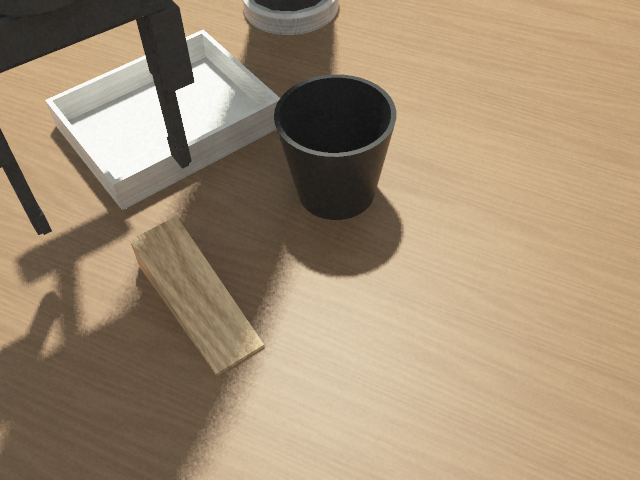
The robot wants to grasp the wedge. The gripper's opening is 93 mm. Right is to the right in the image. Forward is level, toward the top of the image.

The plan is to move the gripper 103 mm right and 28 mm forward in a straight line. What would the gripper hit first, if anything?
The cup
